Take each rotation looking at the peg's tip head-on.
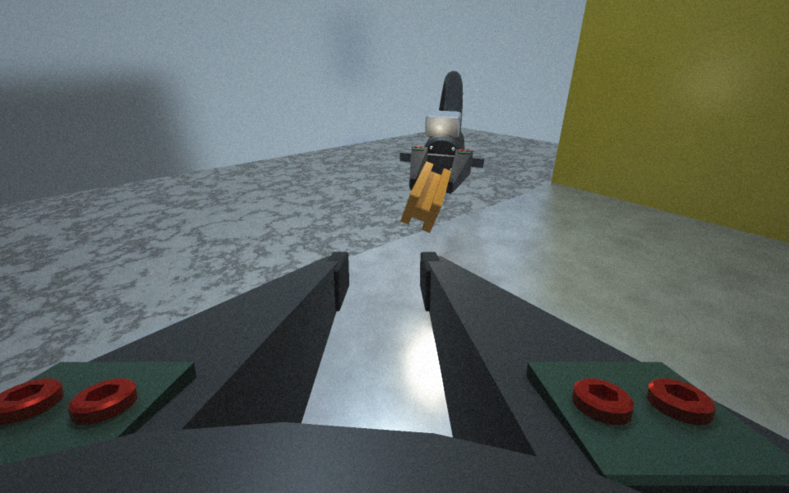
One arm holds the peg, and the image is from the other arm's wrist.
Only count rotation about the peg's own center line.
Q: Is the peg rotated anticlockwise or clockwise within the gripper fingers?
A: Clockwise
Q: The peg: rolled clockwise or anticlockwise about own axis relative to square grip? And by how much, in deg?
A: 17° clockwise
